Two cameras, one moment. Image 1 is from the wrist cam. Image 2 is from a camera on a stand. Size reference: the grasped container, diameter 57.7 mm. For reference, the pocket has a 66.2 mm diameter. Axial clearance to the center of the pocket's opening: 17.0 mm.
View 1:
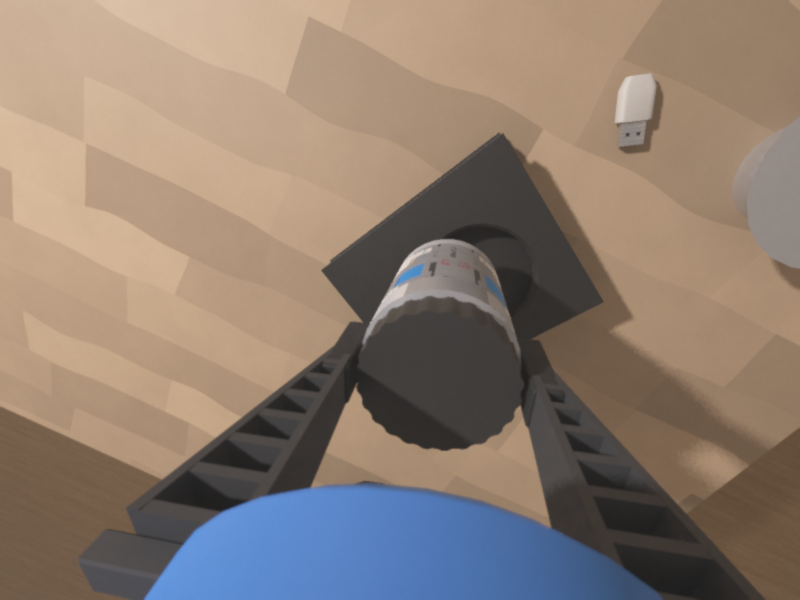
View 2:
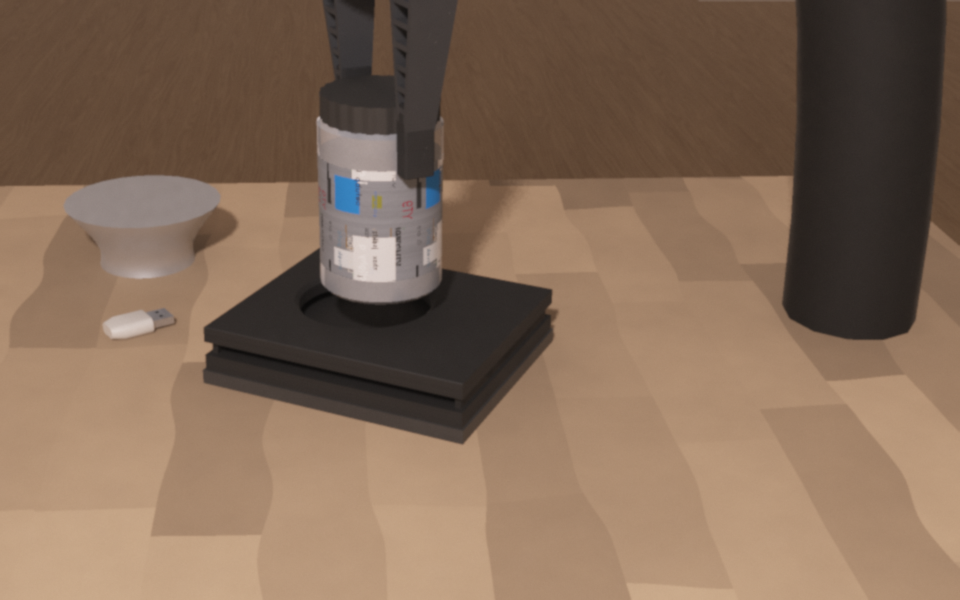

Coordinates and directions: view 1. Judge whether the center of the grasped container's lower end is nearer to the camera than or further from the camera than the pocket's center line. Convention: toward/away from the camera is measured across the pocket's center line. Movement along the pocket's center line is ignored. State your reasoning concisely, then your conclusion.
View 1: leading end at [446, 288], pocket at [478, 281]
View 2: leading end at [381, 280], pocket at [365, 298]
Let g be the gap along the axis, d the offset away from view 1's camera, and s the offset to the right in view 1
s ≈ -19.0 mm
In view 1 it looks 0.7 mm out along the axis: 0.33 g + 0.93 d + 0.12 s = 0.7
In view 2 it looks 8.3 mm out along the axis: 0.91 g + 0.22 d + 0.35 s = 8.3
Solving: g = 17.1 mm, d = -2.9 mm
Answer: Nearer
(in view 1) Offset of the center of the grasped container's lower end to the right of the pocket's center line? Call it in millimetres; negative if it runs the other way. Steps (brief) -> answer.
Leading end at [446, 288], pocket at [478, 281]
Gap along the axis ≈ 17.0 mm
Pushed straight in, it lands at [447, 278]
Its miss has a component of 31.4 px to the left
Scale that way ≈ 1.65 px/mm
Offset = 31.4 / 1.65 = 19.0 mm
Answer: -19.0
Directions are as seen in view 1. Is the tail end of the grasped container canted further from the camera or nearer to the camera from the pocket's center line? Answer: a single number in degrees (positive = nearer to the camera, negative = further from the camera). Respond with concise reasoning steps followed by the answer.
If it were straight, the grasped container would be seen about 20° from end-on
It's seen about 20° from end-on
Its tail end leans 20 - 20 = 0°
Answer: 0
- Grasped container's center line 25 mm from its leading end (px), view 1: [444, 305]
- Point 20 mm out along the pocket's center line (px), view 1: [480, 292]
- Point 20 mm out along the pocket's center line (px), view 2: [365, 261]
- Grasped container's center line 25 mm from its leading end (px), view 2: [381, 232]
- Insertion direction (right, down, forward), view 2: [-0.02, 0.91, 0.41]
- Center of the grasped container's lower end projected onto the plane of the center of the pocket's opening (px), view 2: [381, 313]
